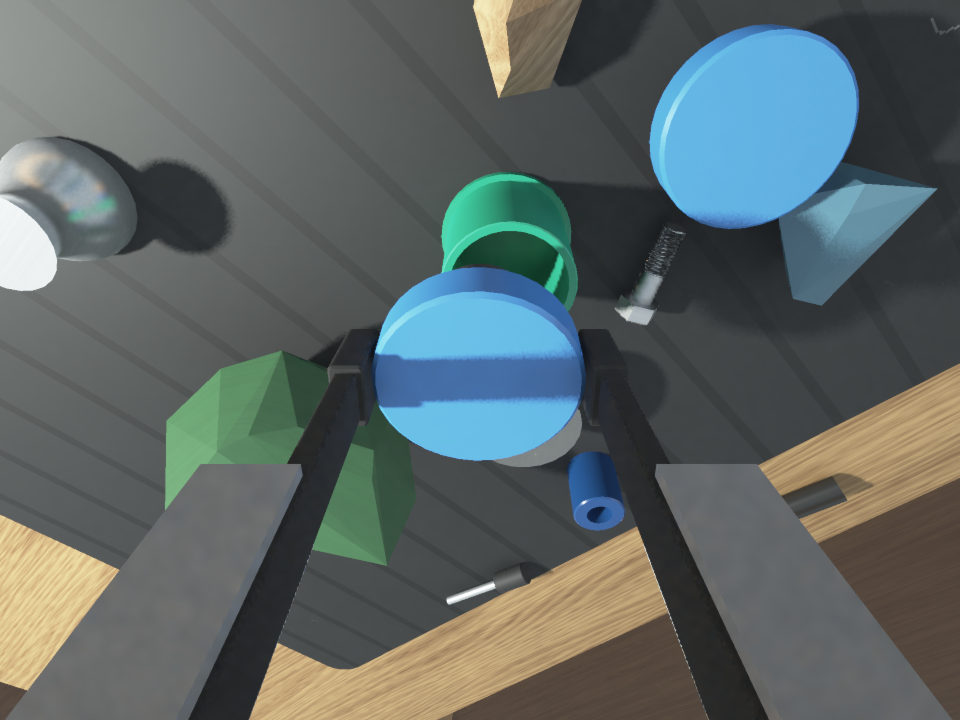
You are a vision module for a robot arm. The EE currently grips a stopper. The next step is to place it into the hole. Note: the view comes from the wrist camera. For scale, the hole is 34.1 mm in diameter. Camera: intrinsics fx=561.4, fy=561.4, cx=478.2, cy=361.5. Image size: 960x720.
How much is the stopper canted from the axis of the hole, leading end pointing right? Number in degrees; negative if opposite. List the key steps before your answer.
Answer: Leading end at [480, 309]
30 mm back along its center line: [478, 378]
If it were straight, that would be at [478, 378]
The difference has a component of 0.1 px right
At about 4.49 px/mm, that's 0.1 / 4.49 = 0.0 mm
Its rear end leans asin(0.0 / 30) = 0° that way
Final answer: 0
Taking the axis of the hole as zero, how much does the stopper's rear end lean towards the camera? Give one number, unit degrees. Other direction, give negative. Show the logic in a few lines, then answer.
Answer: Leading end at [480, 309]
30 mm back along its center line: [478, 378]
If it were straight, that would be at [478, 378]
The difference has a component of 0.4 px away from the camera
At about 3.56 px/mm, that's 0.4 / 3.56 = 0.1 mm
Its rear end leans asin(0.1 / 30) = 0° that way
Final answer: 0
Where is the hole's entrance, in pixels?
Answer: [508, 287]
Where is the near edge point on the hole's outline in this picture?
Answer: [509, 230]
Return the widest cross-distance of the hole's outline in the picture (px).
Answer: 120 px
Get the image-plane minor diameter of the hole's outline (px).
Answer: 106 px
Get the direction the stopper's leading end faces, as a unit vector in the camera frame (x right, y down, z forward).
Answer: [0.02, -0.59, 0.81]
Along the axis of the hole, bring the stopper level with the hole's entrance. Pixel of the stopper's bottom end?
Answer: [480, 286]
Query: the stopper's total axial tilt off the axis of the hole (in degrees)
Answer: 0°
